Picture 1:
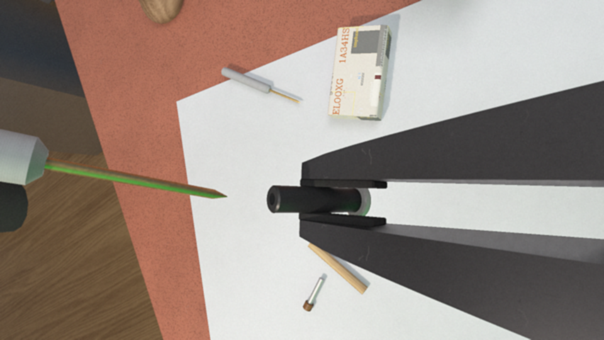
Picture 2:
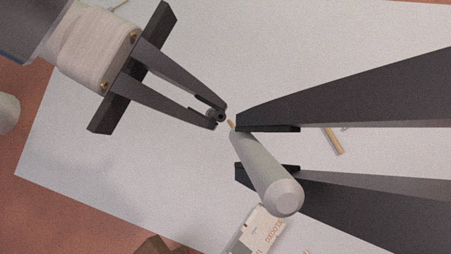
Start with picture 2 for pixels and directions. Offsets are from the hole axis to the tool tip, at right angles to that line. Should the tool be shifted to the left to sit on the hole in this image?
Yes

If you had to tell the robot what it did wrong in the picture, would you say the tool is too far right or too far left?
I'd say it's too far right.

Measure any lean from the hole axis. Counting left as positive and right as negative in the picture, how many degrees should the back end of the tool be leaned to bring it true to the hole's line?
-6°

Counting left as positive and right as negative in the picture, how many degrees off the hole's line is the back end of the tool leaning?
6°

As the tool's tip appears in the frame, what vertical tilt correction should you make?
Tip tilted down

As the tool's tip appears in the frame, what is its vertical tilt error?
Tip tilted up

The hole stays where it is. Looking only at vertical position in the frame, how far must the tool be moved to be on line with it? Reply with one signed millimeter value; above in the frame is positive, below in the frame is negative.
+1.5 mm

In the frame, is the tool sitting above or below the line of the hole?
Below

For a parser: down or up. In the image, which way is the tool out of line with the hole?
down
